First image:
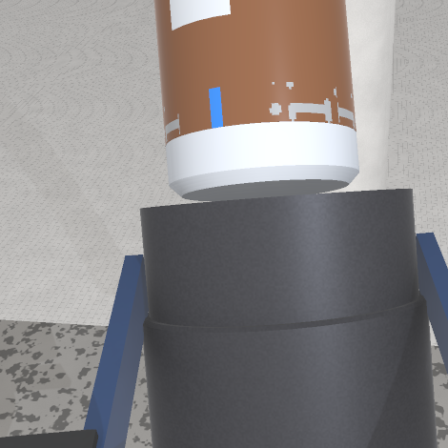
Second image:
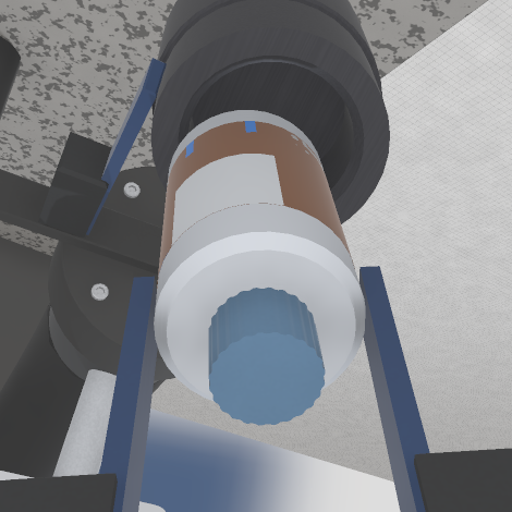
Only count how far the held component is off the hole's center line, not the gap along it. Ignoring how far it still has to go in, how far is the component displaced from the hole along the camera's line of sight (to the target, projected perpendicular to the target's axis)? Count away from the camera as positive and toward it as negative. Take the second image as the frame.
+7.4 mm
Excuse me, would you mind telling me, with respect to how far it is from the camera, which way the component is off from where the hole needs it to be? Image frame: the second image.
Too far from the camera
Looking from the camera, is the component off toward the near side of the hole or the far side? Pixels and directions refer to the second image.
Far side
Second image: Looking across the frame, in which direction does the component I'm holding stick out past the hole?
To the left.
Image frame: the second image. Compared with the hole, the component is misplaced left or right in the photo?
Left
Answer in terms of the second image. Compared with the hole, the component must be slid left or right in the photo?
Right
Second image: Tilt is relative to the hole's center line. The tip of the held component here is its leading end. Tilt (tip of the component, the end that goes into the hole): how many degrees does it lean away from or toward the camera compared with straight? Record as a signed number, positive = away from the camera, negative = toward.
4°
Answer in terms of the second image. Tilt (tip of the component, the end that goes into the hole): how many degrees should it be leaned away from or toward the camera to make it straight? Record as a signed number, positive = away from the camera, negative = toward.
-4°
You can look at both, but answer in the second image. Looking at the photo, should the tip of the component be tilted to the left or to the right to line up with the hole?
To the right.
